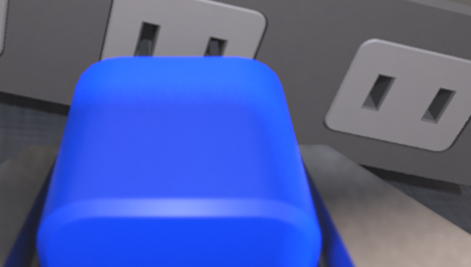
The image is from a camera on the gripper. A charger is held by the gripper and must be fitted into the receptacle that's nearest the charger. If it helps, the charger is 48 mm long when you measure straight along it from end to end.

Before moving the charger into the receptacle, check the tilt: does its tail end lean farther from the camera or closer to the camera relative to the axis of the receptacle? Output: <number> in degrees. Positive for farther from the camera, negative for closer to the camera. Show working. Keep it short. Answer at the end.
Tip at (178, 54)
30 mm back along its center line: (178, 169)
If it were straight, that would be at (176, 167)
The difference has a component of 1.9 px farther from the camera
At about 5.24 px/mm, that's 1.9 / 5.24 = 0.4 mm
Its tail end leans asin(0.4 / 30) = 1° that way, so its tip points closer to the camera
=> +1

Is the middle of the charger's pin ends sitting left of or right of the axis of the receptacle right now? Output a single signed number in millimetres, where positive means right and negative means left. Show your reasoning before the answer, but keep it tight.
Tip at (178, 54), receptacle at (180, 49)
Gap along the axis ≈ 0.3 mm
Pushed straight in, it lands at (178, 53)
Its miss has a component of 1.1 px left
Scale that way ≈ 5.36 px/mm
Offset = 1.1 / 5.36 = 0.2 mm
=> -0.2

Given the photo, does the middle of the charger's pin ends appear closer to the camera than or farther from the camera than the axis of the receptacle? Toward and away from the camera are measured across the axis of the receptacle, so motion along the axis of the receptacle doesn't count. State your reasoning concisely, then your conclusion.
Tip at (178, 54), receptacle at (180, 49)
Gap along the axis ≈ 0.3 mm
Pushed straight in, it lands at (178, 53)
Its miss has a component of 4.3 px farther from the camera
Scale that way ≈ 4.55 px/mm
Offset = 4.3 / 4.55 = 0.9 mm
=> farther

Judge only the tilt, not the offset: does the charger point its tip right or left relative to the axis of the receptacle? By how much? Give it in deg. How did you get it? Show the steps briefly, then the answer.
Tip at (178, 54)
30 mm back along its center line: (178, 169)
If it were straight, that would be at (176, 167)
The difference has a component of 2.5 px right
At about 7.07 px/mm, that's 2.5 / 7.07 = 0.4 mm
Its tail end leans asin(0.4 / 30) = 1° that way, so its tip points left
=> left, 1 deg

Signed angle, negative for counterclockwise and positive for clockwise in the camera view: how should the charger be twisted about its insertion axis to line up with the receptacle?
14°

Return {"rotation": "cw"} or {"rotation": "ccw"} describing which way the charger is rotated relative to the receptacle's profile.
{"rotation": "ccw"}

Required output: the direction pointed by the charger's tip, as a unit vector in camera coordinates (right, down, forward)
[0.00, -0.53, 0.85]
